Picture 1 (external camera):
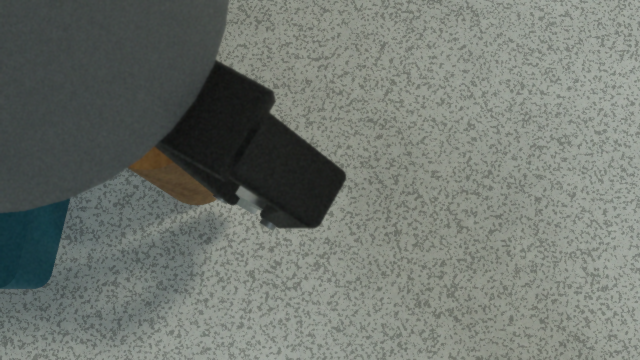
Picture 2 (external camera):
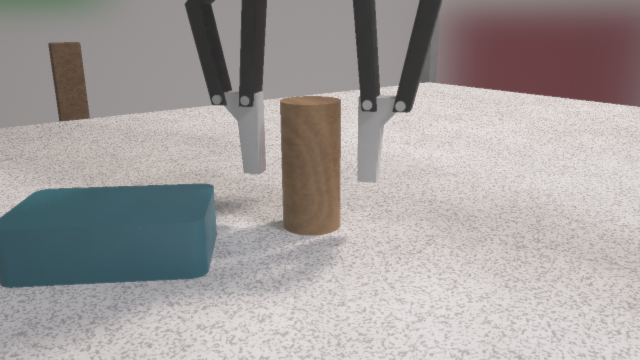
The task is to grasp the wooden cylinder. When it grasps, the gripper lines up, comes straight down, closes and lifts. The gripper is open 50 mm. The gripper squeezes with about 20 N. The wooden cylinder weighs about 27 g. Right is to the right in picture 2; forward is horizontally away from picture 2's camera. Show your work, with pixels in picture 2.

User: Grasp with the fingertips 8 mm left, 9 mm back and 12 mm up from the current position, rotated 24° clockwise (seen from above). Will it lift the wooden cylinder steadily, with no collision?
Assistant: Open fingertips: (255, 149) and (332, 165)
Their height above the table: 39 mm
Way in: clear.
The fingers overlap it by 26 mm from their tips.
They meet a corner or a slope.
That's too steep for friction to hold.
Answer: No
